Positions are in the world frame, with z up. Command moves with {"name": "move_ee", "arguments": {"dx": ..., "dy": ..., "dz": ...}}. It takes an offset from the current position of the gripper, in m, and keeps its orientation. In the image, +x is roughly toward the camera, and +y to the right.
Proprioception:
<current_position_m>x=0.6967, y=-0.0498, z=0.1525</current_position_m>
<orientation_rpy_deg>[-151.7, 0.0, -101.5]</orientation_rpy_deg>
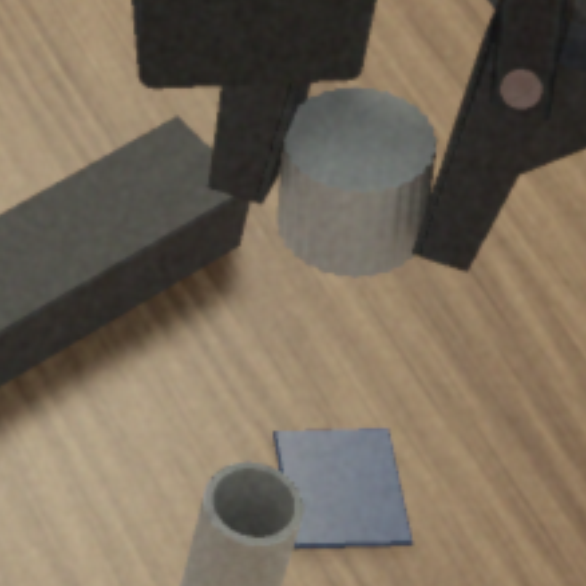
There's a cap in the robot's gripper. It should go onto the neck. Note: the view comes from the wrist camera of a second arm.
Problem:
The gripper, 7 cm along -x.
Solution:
{"name": "move_ee", "arguments": {"dx": -0.0700, "dy": 0.0000, "dz": 0.0000}}
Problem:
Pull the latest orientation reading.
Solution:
[-151.7, 0.0, -101.5]
